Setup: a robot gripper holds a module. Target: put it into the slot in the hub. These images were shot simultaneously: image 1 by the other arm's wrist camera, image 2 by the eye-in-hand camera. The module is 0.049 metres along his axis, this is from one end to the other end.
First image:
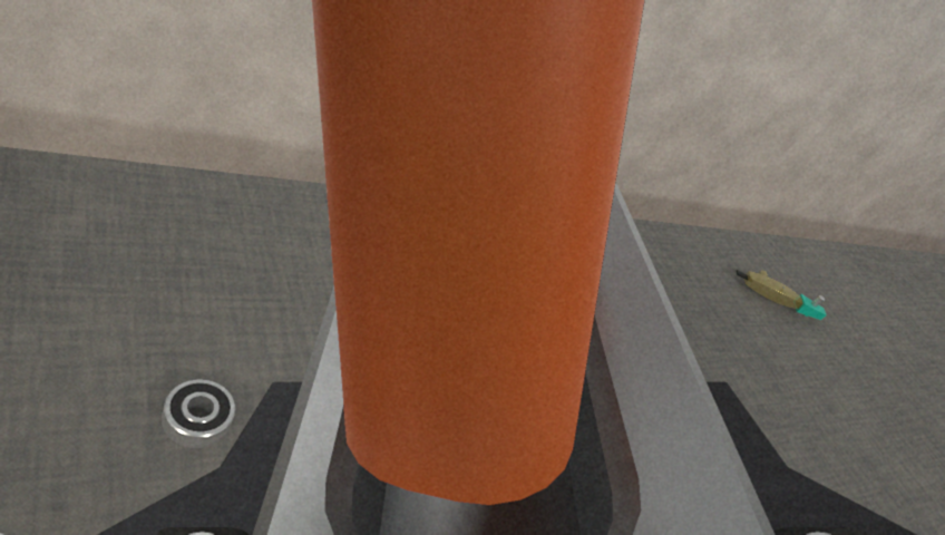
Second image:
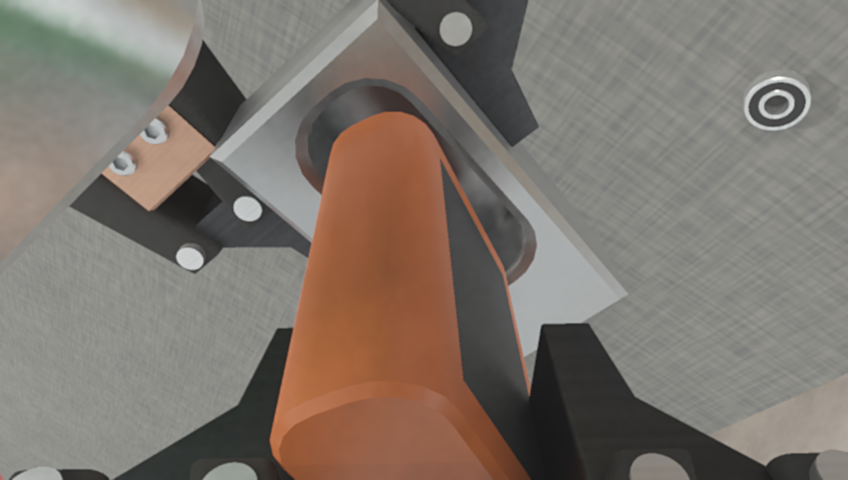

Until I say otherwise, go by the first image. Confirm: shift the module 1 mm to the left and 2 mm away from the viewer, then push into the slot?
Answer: No. That move goes the wrong way. Swing the module's tail end 2° to the left, pivoting on its leading end. Turn it 14° anticlockwise, as seen from its tail end. Shift the module 1 mm to the left and 2 mm toward the viewer. Then push it straight in.
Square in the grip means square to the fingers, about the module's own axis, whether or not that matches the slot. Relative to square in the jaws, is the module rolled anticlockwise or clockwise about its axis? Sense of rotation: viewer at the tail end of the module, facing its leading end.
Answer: anticlockwise
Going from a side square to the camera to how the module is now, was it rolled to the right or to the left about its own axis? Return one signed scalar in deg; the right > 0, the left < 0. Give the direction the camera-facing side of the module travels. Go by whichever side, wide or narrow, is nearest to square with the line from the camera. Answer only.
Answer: -10
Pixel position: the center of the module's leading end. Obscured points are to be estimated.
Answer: (497, 327)
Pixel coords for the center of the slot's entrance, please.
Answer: (480, 353)
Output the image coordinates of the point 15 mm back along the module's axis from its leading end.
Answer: (509, 165)
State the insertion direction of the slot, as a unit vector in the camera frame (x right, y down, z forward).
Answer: [0.00, 0.85, 0.52]
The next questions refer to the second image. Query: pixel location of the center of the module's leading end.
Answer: (424, 222)
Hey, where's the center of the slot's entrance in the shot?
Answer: (423, 204)
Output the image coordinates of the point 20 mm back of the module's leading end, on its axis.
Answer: (428, 308)
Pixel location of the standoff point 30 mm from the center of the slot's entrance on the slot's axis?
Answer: (436, 335)
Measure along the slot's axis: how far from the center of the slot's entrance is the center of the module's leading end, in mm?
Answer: 1 mm
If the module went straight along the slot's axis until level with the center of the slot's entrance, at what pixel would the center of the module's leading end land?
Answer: (423, 217)
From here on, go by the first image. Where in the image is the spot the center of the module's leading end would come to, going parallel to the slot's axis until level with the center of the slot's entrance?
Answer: (497, 340)
